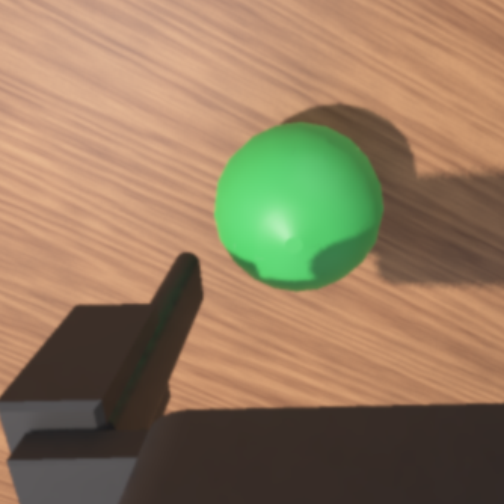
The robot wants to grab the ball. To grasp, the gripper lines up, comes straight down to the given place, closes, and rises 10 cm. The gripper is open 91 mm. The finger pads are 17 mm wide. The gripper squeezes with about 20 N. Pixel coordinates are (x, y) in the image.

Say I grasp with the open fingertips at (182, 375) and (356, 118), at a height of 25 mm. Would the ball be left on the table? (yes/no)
no
